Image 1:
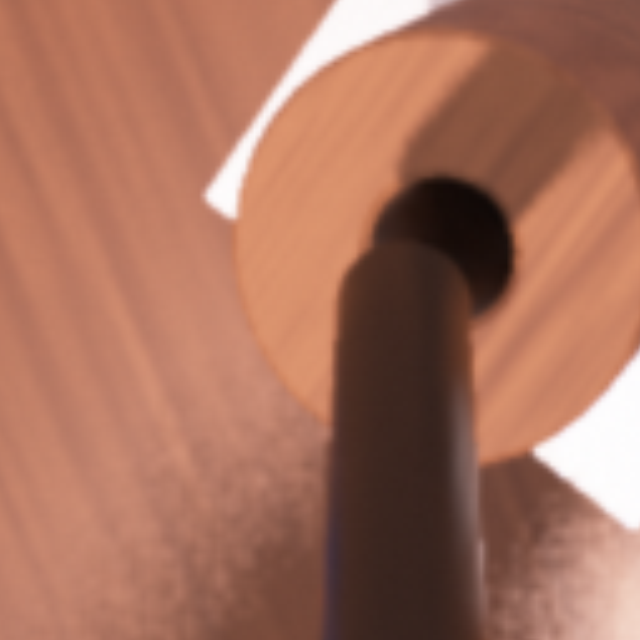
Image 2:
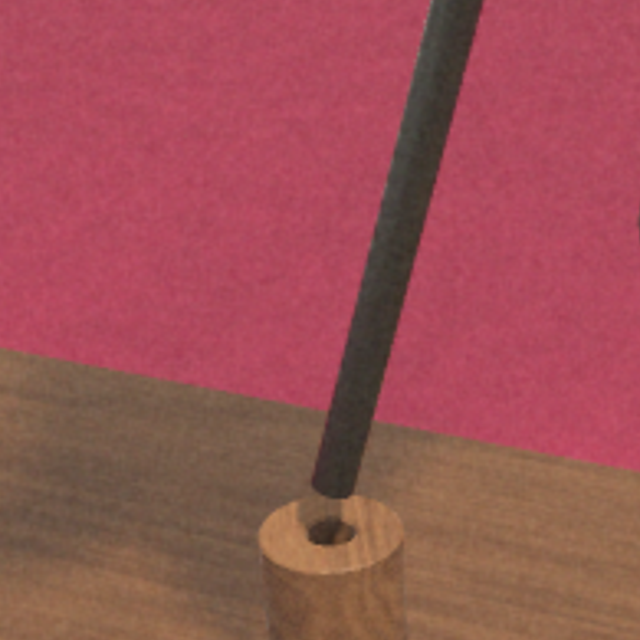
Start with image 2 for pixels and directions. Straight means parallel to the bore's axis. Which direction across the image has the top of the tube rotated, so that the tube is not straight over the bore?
Right
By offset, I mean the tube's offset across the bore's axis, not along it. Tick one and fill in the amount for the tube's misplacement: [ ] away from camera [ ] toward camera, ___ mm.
Toward camera, 1.0 mm
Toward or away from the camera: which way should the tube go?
Away from the camera
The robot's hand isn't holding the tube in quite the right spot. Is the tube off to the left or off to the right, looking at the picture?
It's off to the right.
